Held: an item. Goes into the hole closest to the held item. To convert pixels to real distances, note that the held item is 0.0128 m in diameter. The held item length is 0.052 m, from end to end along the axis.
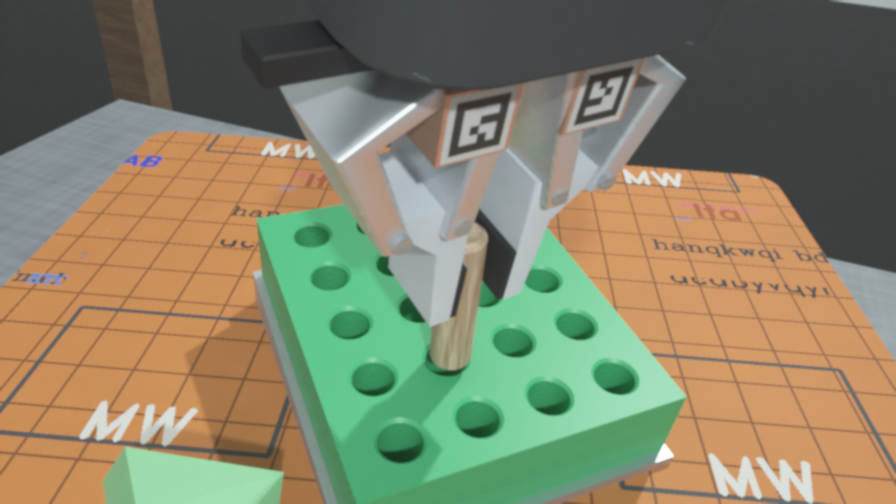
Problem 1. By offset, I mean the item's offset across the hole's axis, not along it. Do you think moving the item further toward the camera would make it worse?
Yes
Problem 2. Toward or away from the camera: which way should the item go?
Away from the camera
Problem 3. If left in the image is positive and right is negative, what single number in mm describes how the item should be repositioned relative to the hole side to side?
+1.2 mm
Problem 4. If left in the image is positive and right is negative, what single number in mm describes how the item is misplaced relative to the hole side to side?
-1.2 mm
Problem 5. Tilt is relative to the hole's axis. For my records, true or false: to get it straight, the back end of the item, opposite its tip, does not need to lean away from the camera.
False
